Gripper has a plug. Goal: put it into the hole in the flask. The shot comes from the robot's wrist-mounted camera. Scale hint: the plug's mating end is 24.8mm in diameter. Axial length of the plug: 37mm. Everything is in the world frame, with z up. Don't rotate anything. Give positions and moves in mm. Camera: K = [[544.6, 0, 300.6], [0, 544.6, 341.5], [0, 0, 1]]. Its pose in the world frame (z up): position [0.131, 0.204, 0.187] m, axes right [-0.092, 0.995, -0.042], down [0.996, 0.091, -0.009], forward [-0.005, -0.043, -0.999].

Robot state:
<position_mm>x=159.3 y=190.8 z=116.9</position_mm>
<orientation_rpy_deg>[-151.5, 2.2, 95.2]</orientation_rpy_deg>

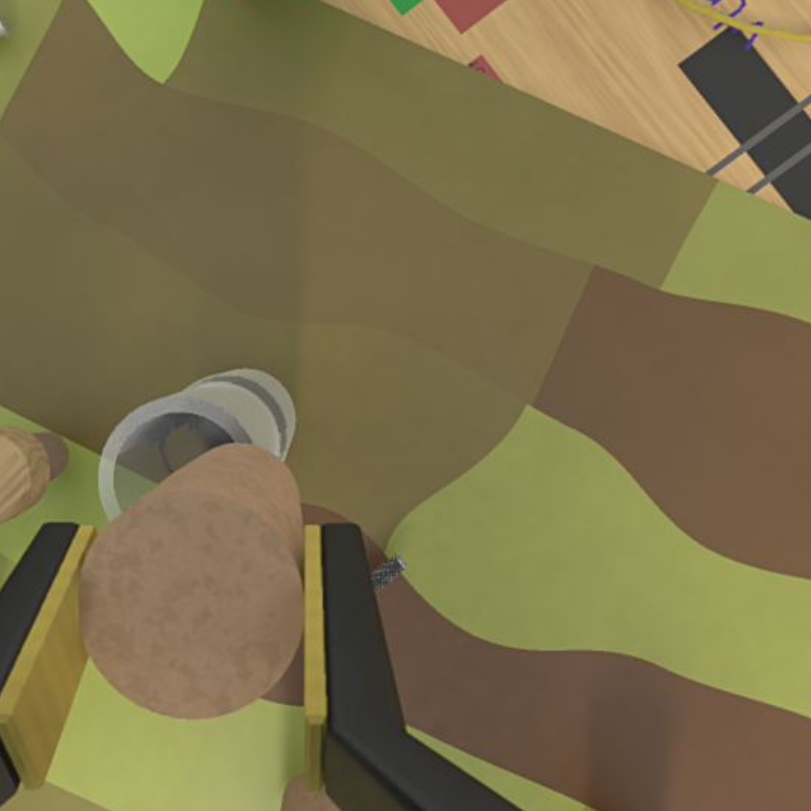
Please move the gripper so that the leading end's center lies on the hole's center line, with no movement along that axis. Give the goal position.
x=157.0 y=178.7 z=116.9

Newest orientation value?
[-151.5, 2.2, 95.2]
